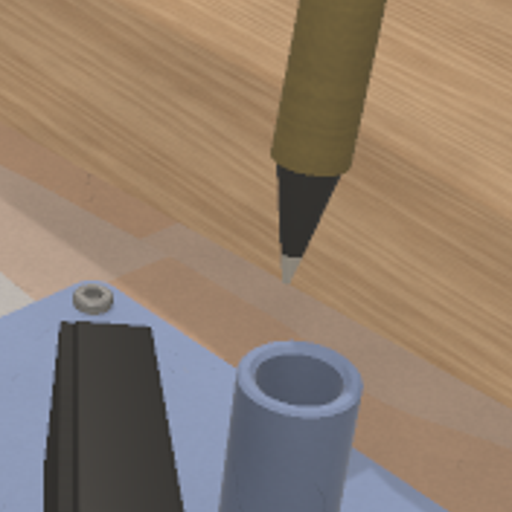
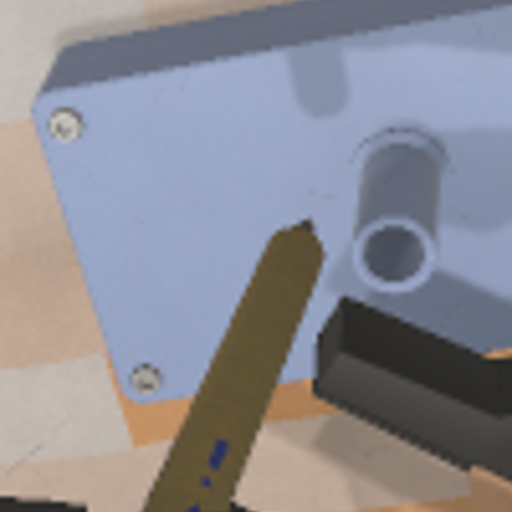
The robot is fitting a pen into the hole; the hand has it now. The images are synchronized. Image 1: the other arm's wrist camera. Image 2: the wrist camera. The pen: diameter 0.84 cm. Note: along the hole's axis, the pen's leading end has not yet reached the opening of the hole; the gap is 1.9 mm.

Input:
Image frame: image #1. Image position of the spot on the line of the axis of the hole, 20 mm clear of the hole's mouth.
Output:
(326, 208)
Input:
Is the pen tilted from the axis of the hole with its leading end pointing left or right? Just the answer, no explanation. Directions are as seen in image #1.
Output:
Left
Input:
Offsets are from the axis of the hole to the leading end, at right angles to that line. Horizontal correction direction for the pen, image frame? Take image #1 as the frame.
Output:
right
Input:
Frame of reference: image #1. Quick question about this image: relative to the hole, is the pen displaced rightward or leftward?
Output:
It's displaced leftward.
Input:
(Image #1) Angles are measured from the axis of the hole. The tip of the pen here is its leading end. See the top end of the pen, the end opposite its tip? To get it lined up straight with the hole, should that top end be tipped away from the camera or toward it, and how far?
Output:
Toward the camera, 7 degrees.
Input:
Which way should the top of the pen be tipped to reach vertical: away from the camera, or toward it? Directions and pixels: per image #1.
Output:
toward
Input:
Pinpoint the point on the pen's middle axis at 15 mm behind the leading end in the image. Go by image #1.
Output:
(311, 154)
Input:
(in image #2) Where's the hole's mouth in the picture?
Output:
(393, 256)
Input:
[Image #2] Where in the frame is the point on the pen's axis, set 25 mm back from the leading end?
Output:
(283, 282)
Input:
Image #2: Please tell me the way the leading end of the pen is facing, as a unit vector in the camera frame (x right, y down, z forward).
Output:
[0.15, -0.50, 0.85]
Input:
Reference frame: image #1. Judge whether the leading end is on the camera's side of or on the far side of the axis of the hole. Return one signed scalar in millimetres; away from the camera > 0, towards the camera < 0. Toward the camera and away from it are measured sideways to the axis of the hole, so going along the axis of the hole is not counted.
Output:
+13.8
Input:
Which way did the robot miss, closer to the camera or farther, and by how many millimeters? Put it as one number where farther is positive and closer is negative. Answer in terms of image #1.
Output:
+13.8 mm
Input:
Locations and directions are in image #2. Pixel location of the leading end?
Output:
(309, 220)
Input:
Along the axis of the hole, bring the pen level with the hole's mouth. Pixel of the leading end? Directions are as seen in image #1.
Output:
(283, 296)
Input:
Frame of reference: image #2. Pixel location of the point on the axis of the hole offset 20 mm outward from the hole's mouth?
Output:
(388, 322)
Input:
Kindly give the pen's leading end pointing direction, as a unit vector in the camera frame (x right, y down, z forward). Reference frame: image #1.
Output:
[-0.11, 0.86, 0.50]
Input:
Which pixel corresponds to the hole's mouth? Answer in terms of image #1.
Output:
(300, 375)
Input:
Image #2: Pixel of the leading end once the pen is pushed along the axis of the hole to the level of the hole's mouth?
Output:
(310, 214)
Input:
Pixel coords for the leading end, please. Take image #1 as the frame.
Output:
(286, 282)
